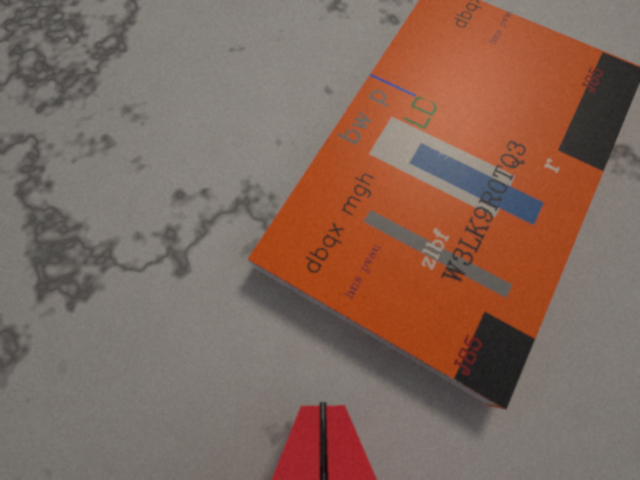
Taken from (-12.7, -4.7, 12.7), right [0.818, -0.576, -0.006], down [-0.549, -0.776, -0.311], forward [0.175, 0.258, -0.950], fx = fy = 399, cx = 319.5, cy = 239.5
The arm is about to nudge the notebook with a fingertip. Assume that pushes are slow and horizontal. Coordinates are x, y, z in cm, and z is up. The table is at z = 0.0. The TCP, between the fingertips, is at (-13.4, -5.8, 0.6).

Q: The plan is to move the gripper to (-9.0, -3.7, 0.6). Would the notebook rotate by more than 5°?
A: No.
